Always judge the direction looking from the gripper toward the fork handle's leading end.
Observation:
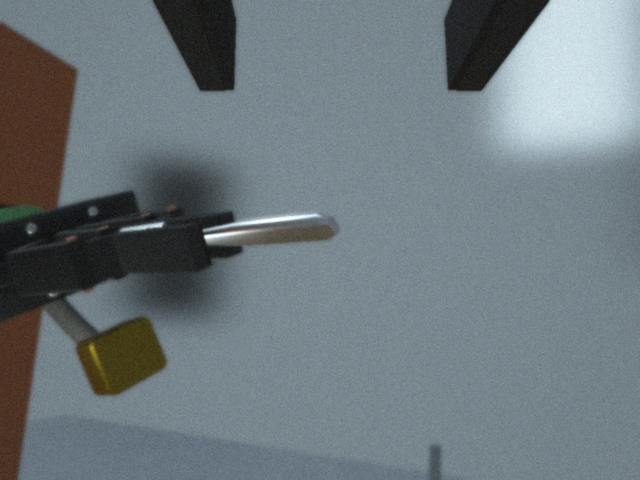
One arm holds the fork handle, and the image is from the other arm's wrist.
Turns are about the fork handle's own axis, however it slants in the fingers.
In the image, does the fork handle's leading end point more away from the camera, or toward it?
Toward
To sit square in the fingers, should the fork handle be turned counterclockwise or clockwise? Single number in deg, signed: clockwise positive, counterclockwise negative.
-26.0
